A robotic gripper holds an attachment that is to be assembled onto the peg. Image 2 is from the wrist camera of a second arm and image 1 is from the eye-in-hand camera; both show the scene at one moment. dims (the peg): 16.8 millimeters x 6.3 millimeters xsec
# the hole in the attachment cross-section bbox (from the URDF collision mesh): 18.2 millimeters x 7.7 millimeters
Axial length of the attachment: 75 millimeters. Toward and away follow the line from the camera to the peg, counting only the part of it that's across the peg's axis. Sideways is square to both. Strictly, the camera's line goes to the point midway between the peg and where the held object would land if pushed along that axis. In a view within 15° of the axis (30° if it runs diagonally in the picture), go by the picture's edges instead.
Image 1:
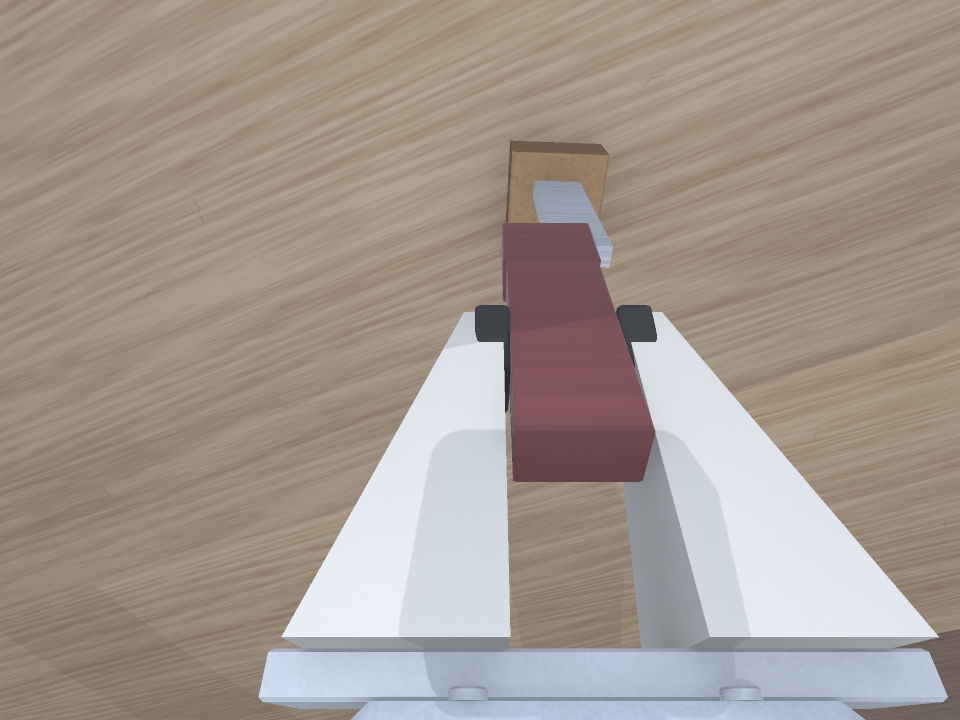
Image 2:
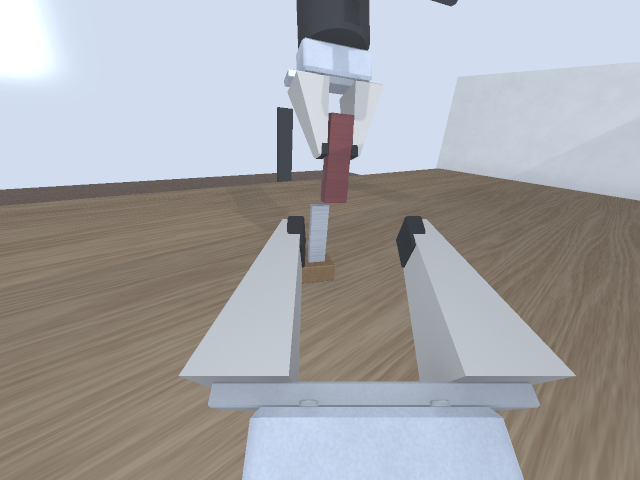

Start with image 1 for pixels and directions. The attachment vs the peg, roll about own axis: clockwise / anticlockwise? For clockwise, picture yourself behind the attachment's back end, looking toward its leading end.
Anticlockwise
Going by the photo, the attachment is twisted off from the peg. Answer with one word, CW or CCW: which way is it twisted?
CCW
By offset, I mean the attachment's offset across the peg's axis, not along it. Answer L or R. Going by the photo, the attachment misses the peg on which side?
L
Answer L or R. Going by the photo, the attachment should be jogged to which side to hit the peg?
R
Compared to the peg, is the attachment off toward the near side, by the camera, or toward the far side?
Toward the near side, 9.1 mm.
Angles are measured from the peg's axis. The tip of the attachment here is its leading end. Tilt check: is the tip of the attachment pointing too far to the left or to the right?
right
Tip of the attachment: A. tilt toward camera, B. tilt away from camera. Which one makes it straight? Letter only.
B
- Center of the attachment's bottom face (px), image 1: [544, 243]
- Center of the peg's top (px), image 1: [581, 256]
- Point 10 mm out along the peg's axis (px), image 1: [587, 271]
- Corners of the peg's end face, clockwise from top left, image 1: [552, 244], [613, 246], [609, 267], [550, 265]
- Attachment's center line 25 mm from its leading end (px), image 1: [552, 292]
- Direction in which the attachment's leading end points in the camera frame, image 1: [0.00, -0.61, 0.80]
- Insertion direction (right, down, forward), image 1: [-0.02, -0.56, 0.83]
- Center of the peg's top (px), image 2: [320, 204]
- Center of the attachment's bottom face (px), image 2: [333, 201]
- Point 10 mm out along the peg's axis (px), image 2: [320, 194]
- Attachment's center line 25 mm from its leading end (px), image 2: [335, 174]
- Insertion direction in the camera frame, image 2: [-0.07, 0.92, 0.39]
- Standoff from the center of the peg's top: 4.4 mm
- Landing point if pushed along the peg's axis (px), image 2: [332, 206]
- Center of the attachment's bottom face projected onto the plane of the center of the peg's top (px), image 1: [542, 237]
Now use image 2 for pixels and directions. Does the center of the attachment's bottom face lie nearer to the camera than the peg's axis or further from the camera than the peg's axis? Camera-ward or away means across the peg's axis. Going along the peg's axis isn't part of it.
Nearer
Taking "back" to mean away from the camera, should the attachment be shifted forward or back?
back
